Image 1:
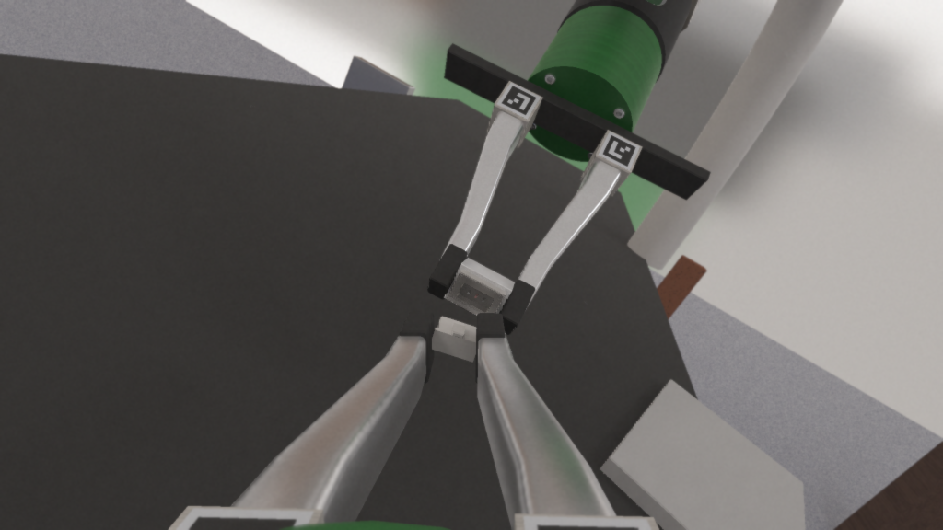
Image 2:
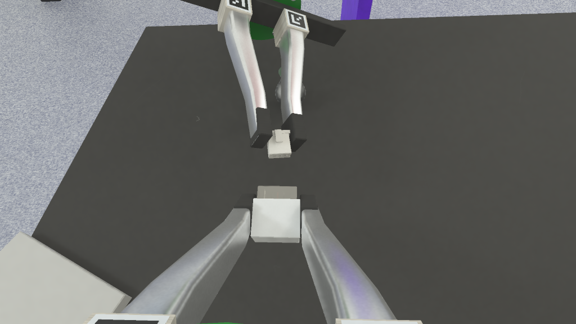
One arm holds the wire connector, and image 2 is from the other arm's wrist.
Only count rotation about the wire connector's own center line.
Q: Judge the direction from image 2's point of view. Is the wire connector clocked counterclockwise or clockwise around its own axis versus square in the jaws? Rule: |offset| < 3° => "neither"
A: counterclockwise
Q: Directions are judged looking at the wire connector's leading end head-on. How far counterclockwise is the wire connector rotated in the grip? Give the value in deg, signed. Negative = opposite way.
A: +17.6
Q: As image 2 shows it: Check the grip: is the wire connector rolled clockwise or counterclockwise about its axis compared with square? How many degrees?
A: 17.6° counterclockwise
